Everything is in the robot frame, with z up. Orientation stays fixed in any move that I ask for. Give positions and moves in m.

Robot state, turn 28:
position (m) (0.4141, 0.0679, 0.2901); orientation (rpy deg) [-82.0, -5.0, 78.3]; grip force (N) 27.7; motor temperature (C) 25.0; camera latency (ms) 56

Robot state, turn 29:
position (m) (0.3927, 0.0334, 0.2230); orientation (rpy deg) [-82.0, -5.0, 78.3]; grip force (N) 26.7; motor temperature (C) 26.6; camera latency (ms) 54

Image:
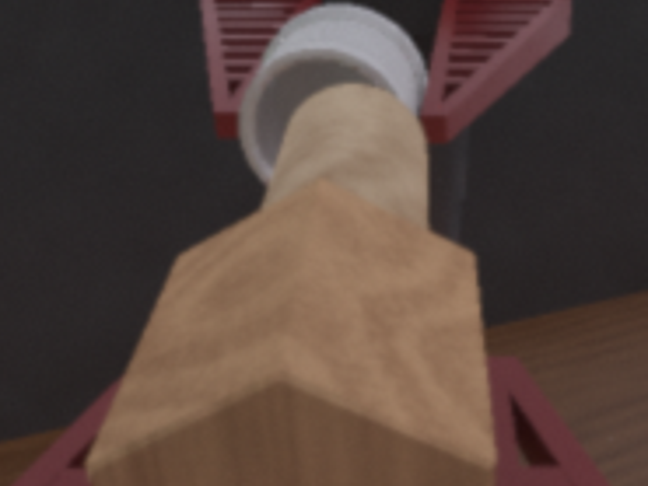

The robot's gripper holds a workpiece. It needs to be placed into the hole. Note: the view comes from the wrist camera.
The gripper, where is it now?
(0.3927, 0.0334, 0.2230)
